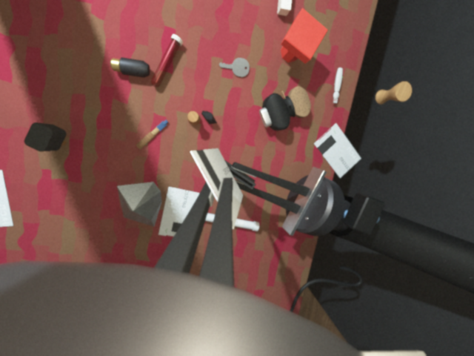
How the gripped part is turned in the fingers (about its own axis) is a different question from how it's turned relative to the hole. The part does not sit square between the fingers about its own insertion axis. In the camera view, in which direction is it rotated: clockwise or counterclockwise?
Counterclockwise

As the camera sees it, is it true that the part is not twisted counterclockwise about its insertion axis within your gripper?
No

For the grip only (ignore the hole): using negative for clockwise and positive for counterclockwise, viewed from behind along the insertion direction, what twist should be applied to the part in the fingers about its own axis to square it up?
-24°

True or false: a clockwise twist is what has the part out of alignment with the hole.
True

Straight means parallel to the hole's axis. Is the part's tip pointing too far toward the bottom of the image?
No

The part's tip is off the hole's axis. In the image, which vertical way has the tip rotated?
Up

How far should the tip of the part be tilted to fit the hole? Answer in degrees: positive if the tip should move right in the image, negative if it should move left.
-5°

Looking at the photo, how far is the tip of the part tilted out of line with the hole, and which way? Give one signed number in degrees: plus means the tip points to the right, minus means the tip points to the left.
5°
